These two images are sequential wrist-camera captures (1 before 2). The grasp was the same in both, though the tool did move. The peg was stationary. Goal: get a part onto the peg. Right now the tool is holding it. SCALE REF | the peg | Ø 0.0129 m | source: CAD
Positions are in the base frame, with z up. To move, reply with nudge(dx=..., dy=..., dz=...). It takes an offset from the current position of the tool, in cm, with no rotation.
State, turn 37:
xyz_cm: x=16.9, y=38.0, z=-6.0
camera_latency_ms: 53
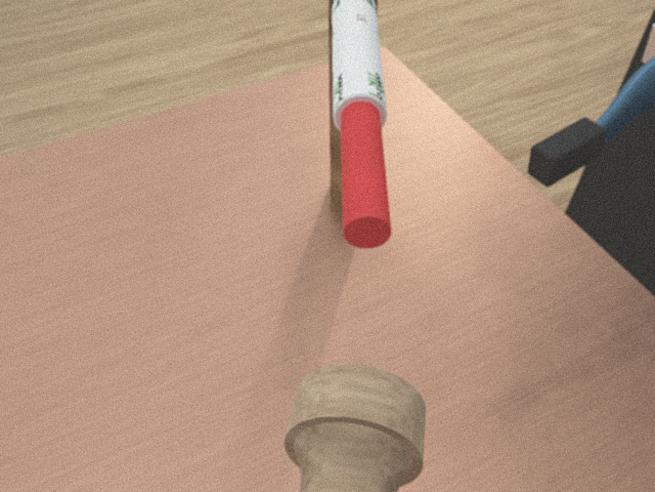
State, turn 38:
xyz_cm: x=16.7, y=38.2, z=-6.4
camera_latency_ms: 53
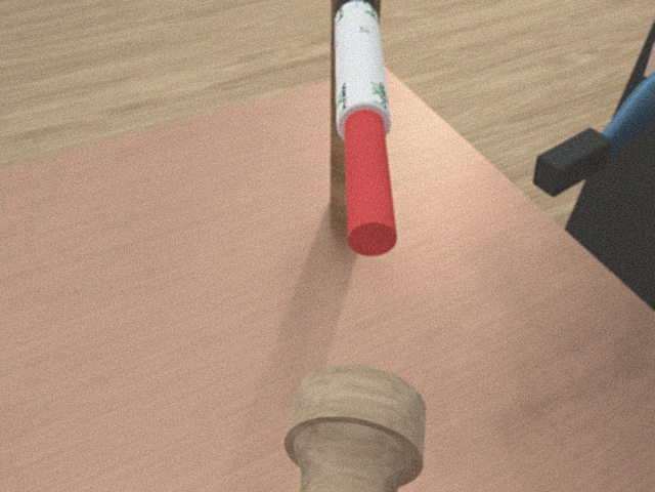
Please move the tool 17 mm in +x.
nudge(dx=1.7, dy=0.0, dz=0.0)
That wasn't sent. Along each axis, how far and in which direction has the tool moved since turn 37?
x=-0.2, y=0.2, z=-0.4
